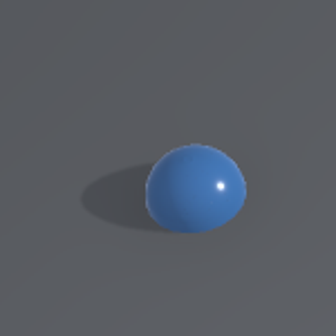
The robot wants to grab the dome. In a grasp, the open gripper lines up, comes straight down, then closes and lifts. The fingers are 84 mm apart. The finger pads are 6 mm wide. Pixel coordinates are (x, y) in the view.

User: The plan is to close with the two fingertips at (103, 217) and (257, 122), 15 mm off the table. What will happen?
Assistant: It slips out of the fingers as they lift.
